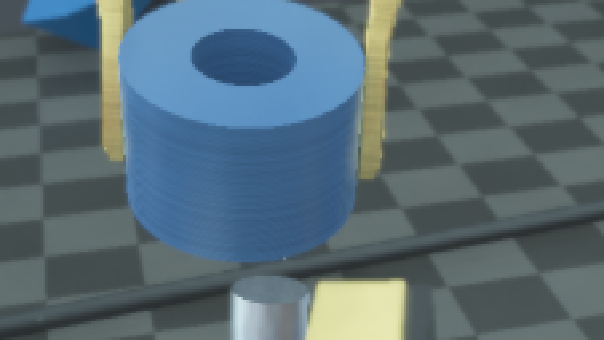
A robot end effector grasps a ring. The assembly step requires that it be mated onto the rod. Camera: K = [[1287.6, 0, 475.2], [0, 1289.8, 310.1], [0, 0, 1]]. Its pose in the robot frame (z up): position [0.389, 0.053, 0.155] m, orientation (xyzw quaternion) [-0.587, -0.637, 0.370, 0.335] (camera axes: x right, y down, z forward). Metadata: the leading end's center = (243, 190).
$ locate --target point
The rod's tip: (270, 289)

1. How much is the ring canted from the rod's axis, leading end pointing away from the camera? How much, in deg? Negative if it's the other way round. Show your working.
If it were straight, the ring would be seen about 72° from end-on
It's seen about 52° from end-on
Its tail end leans 72 - 52 = 20° towards the camera, so its leading end points away from the camera
So: 20
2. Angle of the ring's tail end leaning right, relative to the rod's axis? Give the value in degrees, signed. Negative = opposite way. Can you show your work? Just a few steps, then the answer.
Leading end at (243, 190)
20 mm back along its center line: (243, 64)
If it were straight, that would be at (246, 43)
The difference has a component of 1.7 px left
At about 7.93 px/mm, that's 1.7 / 7.93 = 0.2 mm
Its tail end leans asin(0.2 / 20) = 1° that way, so its leading end points right
So: -1
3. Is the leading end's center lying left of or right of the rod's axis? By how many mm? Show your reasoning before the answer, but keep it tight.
Leading end at (243, 190), rod at (270, 289)
Gap along the axis ≈ 14.4 mm
Pushed straight on, it lands at (240, 288)
Its miss has a component of 29.4 px left
Scale that way ≈ 7.2 px/mm
Offset = 29.4 / 7.2 = 4.1 mm
So: 4.1 mm left
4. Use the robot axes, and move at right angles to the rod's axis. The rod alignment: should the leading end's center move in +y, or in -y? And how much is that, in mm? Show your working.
Move right ≈ 4.1 mm, along [-0.22, 0.97, -0.12]
Move away from the camera ≈ -0.1 mm, along [-0.97, -0.23, -0.12]
y: 4.1 × 0.97 + -0.1 × -0.23 = 4.0 mm
So: 4.0 mm +y
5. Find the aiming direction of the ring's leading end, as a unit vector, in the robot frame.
[-0.21, -0.15, -0.97]
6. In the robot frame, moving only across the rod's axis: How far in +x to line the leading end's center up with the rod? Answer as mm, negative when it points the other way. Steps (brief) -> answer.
Move right ≈ 4.1 mm, along [-0.22, 0.97, -0.12]
Move away from the camera ≈ -0.1 mm, along [-0.97, -0.23, -0.12]
x: 4.1 × -0.22 + -0.1 × -0.97 = -0.8 mm
So: -0.8
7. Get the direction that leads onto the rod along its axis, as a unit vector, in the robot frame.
[0.14, -0.09, -0.99]
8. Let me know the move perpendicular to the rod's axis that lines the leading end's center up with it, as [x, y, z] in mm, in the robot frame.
[-0.8, 4.0, -0.5]
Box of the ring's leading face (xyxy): [128, 125, 354, 263]
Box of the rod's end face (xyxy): [231, 275, 308, 303]
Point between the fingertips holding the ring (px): (243, 166)
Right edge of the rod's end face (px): (308, 290)
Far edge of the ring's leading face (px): (245, 125)
